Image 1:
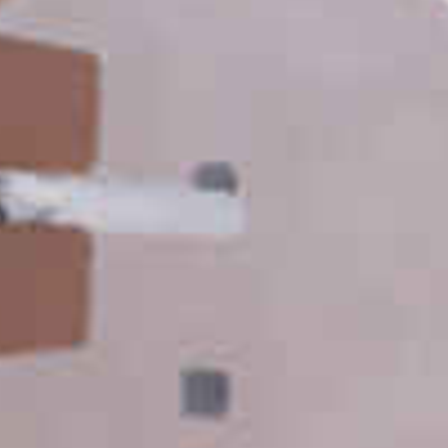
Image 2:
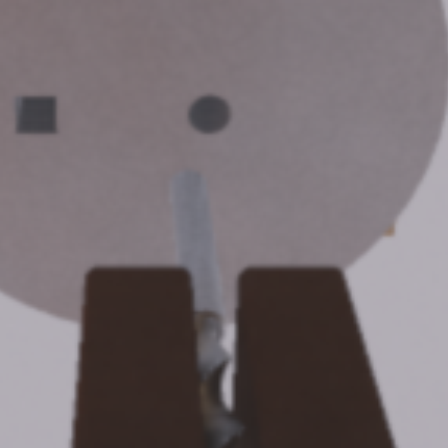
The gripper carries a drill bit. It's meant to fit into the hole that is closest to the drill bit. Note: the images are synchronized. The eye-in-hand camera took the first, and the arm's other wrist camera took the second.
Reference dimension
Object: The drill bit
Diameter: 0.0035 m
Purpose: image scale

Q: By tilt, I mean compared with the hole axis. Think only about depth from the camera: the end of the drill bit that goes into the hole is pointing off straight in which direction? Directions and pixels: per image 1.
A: Toward the camera

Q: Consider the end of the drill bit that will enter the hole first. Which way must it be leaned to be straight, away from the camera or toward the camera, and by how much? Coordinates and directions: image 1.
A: Away from the camera, 6°

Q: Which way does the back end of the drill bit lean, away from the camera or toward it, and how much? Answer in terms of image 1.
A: Away from the camera, 6 degrees.

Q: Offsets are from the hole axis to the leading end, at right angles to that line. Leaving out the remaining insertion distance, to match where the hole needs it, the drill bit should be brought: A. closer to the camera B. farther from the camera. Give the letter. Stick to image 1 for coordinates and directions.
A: B

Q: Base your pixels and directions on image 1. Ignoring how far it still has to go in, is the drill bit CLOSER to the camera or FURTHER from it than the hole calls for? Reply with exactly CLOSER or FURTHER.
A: CLOSER

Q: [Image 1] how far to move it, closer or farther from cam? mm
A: farther, 4 mm

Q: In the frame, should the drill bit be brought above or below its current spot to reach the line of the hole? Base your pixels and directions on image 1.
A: Above

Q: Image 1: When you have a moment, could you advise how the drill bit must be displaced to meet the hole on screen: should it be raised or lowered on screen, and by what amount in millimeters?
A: Raised, 2 mm
